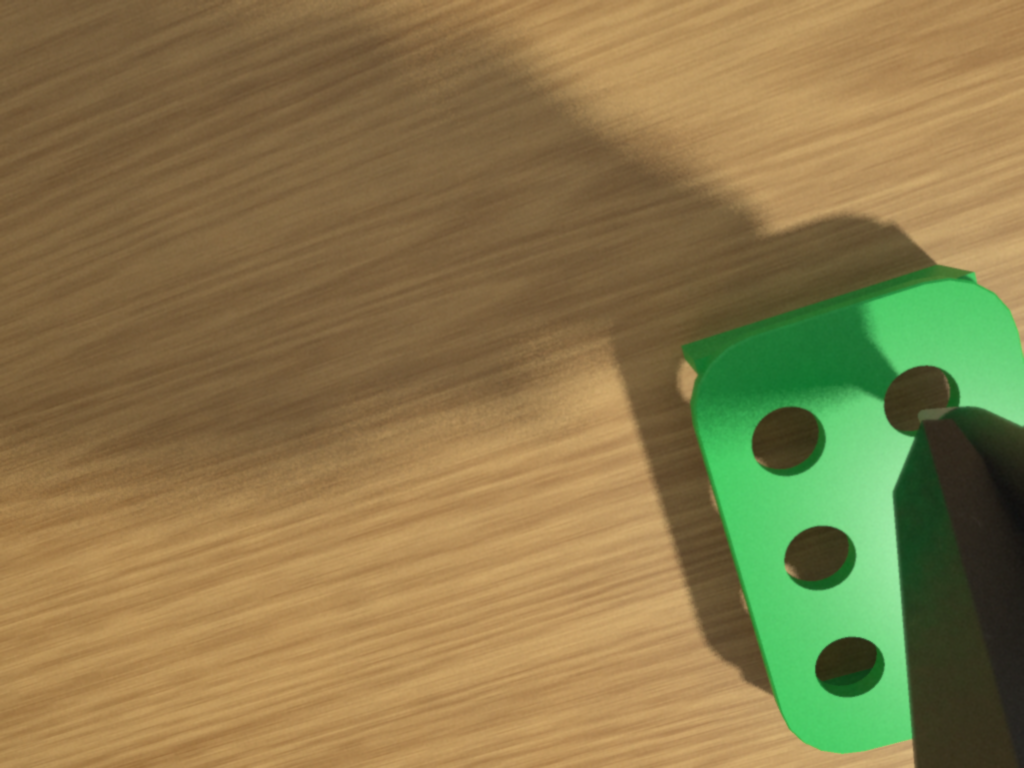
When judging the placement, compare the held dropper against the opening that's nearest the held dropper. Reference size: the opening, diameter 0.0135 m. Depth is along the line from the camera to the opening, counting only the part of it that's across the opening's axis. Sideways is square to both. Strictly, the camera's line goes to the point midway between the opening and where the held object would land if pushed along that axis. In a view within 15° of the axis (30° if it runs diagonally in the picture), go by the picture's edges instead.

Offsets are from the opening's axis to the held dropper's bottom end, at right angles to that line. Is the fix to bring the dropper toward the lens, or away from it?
Toward the lens, 1.2 mm.
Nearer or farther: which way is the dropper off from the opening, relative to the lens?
Farther
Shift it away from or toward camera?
Toward
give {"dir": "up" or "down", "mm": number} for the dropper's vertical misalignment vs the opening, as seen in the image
{"dir": "down", "mm": 1.9}
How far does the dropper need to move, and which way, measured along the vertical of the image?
1.9 mm toward the top
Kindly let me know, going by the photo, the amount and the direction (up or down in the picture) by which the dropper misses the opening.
Down, 1.9 mm
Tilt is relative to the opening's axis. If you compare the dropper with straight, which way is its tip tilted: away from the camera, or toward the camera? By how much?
Away from the camera, 7 degrees
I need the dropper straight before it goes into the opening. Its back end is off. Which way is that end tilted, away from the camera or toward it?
Toward the camera.
